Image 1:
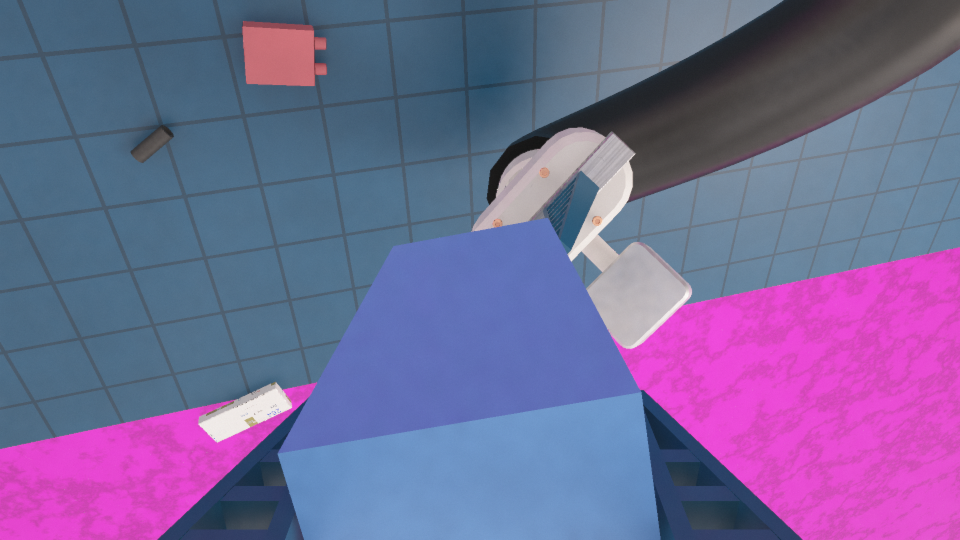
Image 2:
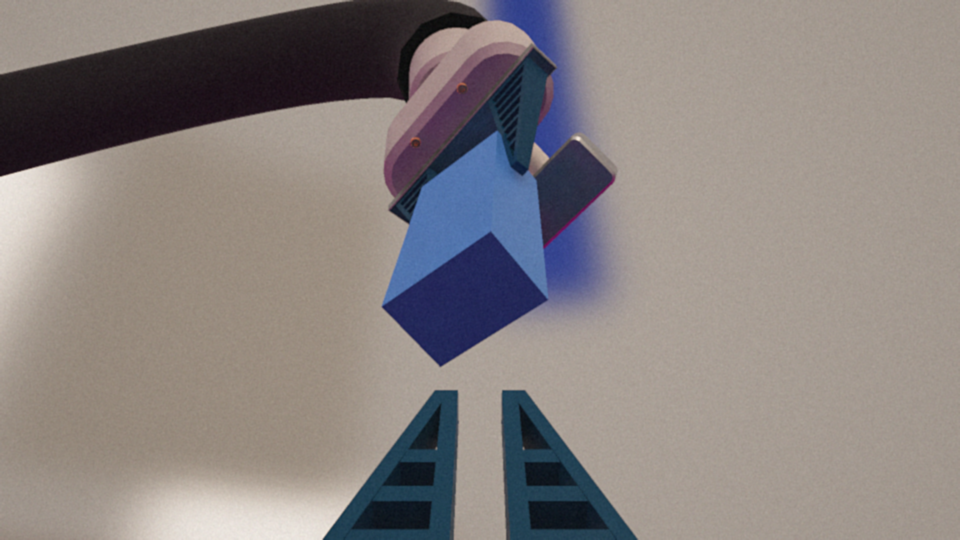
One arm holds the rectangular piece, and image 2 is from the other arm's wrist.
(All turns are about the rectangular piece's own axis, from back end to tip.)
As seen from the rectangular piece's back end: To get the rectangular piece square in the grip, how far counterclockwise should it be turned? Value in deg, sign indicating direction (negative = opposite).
-11
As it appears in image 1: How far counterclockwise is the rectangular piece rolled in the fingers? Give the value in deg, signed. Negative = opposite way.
+11
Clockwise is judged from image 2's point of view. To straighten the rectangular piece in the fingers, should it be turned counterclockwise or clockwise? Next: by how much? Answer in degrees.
11 degrees counterclockwise
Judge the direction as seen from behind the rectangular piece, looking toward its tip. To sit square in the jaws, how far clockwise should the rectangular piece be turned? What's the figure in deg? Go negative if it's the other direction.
+11
